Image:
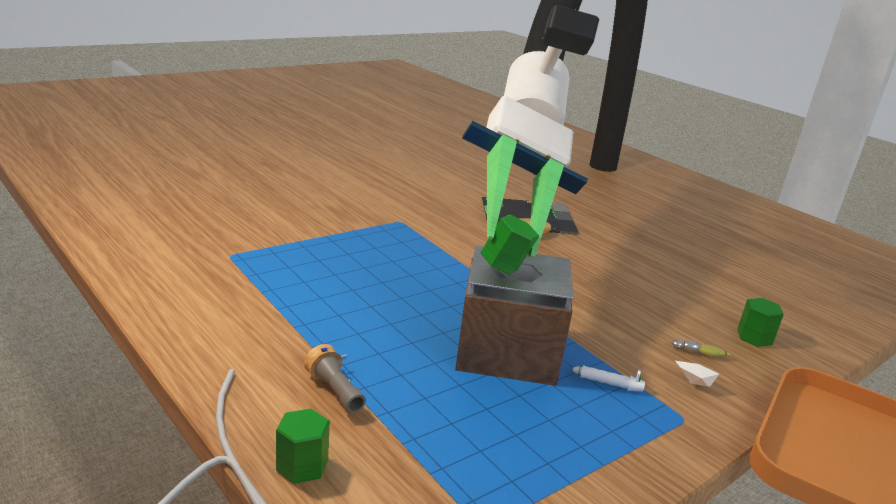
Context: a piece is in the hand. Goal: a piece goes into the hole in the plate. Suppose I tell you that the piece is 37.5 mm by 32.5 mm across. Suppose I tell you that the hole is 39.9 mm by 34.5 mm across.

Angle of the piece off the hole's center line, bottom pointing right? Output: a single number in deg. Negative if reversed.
-21

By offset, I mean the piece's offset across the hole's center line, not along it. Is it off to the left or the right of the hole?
left

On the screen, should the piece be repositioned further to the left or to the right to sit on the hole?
It should be repositioned further to the right.

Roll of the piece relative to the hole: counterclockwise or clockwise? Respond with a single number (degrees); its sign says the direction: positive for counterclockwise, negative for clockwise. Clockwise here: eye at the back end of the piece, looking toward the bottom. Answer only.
7

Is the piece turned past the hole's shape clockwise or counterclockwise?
counterclockwise

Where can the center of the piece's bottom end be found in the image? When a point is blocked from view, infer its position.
(498, 262)

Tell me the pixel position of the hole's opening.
(519, 271)

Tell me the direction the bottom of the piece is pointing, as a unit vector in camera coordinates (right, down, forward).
[-0.46, 0.79, 0.41]

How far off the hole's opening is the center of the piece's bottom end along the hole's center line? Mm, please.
6 mm

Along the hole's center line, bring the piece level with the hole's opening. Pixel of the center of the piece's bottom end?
(497, 268)
